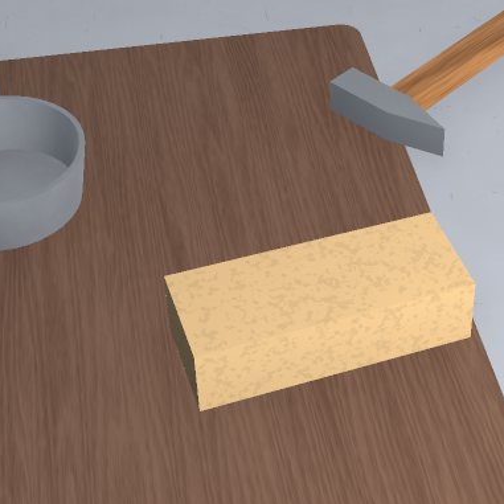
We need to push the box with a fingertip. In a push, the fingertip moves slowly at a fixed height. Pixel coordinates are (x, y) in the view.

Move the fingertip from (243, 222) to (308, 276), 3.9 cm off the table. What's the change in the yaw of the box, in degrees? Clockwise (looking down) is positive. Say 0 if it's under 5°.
0
